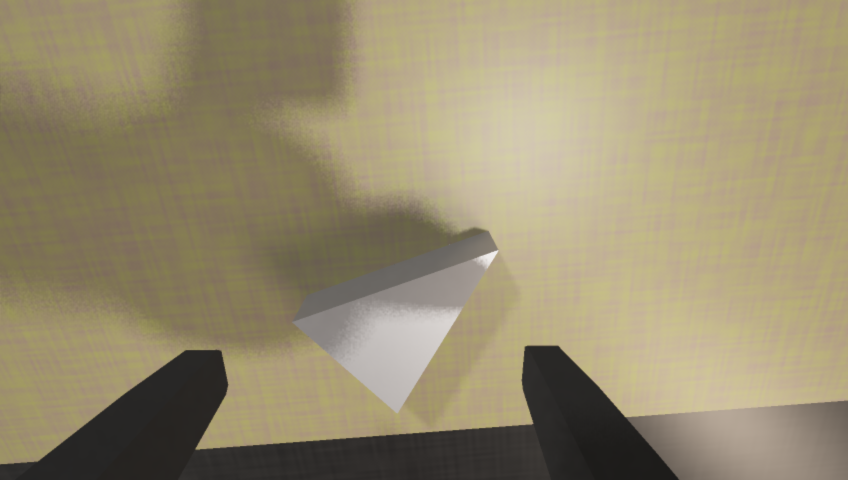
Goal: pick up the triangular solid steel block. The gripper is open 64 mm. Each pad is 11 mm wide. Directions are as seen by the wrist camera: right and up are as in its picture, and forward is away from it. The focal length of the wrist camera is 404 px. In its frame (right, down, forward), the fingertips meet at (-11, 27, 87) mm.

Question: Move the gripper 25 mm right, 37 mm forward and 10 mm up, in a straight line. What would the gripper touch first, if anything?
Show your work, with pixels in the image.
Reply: Path of the gripper's tip: (374, 365) to (470, 295)
Height above the table: 47 mm to 9 mm
After 37 mm, a finger hits the triangular solid steel block at (329, 308).
Answer: The triangular solid steel block
